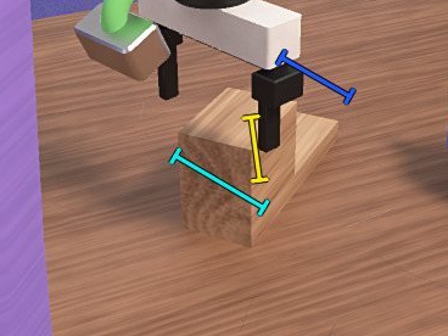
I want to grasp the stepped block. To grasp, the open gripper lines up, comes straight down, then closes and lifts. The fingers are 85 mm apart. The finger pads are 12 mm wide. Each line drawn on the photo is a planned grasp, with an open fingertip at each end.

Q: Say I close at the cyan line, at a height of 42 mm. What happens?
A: It slips out as the fingers close.
